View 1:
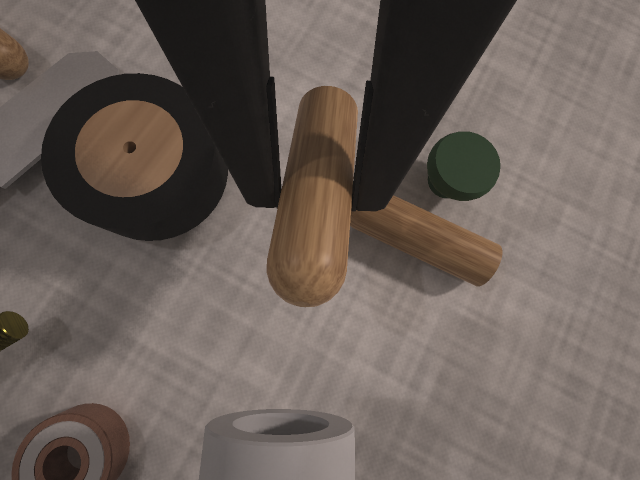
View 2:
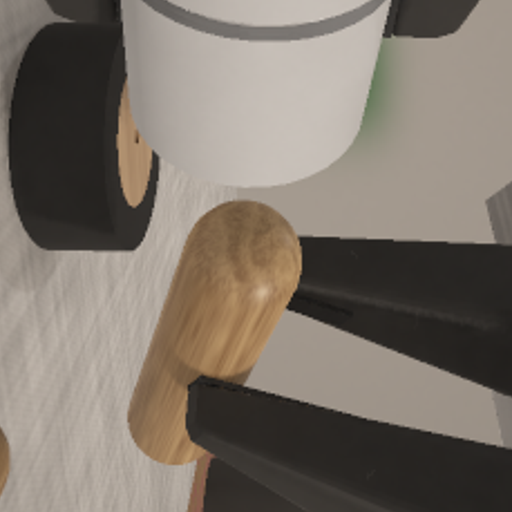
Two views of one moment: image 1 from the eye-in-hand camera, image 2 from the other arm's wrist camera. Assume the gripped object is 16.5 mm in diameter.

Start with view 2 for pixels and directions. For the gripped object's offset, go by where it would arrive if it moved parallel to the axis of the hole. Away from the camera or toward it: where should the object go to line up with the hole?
Away from it

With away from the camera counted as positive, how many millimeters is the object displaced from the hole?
-2.7 mm

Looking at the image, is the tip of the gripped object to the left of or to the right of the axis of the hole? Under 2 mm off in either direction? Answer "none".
right

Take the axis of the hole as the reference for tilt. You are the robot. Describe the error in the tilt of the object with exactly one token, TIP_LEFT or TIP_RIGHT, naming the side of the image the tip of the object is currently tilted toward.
TIP_RIGHT

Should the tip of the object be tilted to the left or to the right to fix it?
The tip should be tilted to the left.

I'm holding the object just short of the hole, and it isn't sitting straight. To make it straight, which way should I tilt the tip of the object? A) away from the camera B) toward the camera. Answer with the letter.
B

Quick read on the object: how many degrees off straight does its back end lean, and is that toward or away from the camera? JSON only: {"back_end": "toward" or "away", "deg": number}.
{"back_end": "toward", "deg": 5}

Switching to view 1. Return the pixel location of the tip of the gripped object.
[301, 304]

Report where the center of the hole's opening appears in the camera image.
[281, 422]

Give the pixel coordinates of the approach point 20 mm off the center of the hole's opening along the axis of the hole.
[287, 310]

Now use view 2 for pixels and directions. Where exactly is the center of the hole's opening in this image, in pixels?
[247, 96]

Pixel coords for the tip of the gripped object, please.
[258, 223]

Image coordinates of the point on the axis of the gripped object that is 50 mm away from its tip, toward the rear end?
[180, 401]

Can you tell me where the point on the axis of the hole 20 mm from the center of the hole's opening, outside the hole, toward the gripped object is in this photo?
[239, 200]

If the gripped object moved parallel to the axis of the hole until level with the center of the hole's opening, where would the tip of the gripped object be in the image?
[270, 115]

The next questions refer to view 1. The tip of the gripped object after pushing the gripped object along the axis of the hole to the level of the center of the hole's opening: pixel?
[296, 426]
